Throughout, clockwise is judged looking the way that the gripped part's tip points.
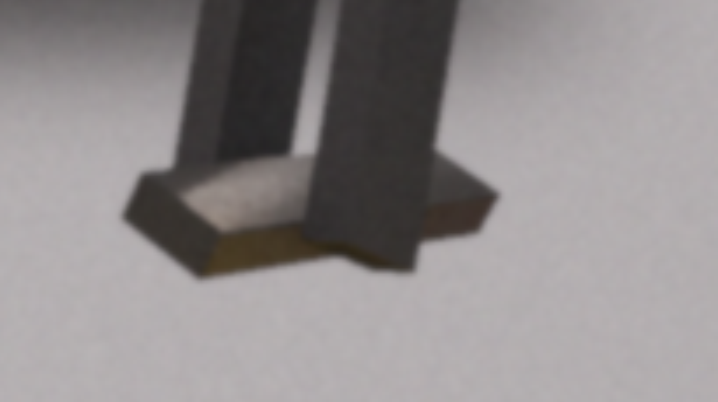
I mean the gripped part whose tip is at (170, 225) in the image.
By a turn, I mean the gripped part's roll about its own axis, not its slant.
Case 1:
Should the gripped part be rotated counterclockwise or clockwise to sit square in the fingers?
clockwise
